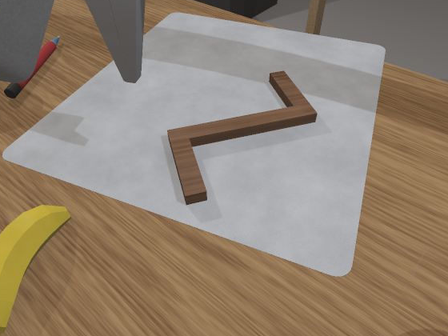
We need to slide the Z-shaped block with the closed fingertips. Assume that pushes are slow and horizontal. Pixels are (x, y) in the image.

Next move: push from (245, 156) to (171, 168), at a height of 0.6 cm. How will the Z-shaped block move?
It slides, and turns clockwise by about 10° (seen from above).
